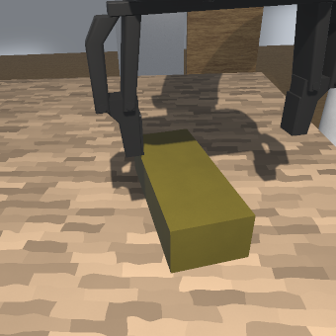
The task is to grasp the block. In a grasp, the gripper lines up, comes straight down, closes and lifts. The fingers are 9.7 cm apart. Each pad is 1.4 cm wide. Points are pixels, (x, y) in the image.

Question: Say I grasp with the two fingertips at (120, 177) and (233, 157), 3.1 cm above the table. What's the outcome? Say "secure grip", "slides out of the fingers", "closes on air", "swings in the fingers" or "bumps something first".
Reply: secure grip
